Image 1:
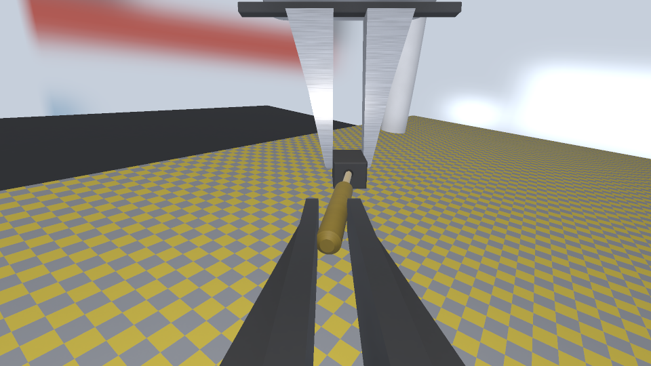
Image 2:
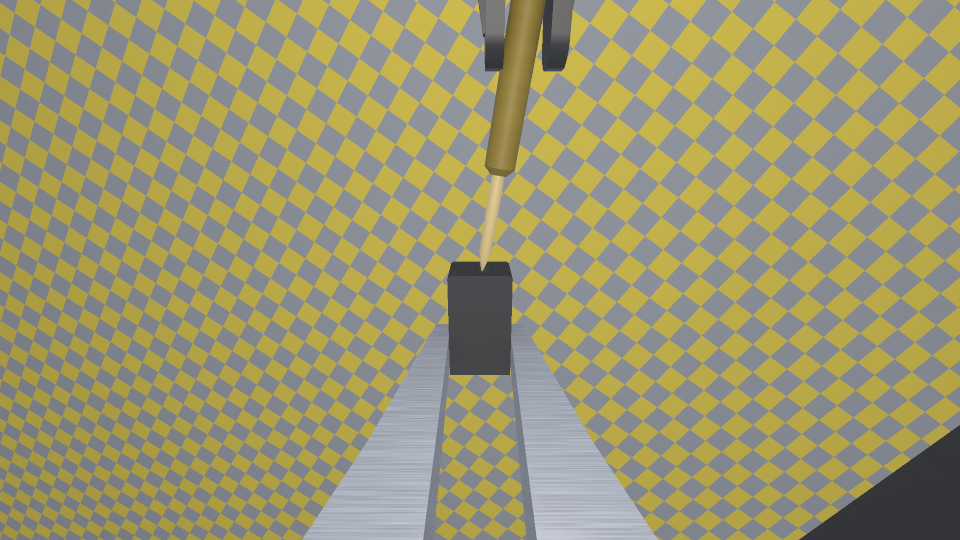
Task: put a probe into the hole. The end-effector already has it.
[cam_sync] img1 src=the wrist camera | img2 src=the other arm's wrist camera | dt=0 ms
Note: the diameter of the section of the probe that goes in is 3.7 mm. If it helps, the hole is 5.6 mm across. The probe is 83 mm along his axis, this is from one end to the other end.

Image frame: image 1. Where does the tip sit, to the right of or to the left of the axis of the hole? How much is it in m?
0.0008 m right
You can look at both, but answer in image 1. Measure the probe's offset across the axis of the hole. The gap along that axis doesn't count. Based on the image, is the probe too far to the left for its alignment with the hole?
No
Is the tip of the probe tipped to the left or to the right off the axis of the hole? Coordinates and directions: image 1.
right
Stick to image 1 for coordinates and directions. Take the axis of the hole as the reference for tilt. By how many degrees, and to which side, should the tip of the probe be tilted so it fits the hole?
9° to the left
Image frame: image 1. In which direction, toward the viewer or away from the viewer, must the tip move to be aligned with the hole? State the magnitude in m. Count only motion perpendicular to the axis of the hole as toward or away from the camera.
0.0013 m away
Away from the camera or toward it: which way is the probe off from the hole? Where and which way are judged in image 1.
toward
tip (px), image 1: (349, 171)
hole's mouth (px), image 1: (348, 173)
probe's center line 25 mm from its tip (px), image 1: (345, 185)
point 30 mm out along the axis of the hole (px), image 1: (352, 191)
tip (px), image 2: (482, 270)
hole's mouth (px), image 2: (483, 269)
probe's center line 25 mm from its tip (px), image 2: (495, 189)
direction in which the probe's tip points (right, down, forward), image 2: [-0.16, 0.94, 0.31]
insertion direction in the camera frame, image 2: [0.00, 0.95, 0.32]
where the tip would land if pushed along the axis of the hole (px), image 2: (482, 271)
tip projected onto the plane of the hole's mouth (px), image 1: (349, 171)
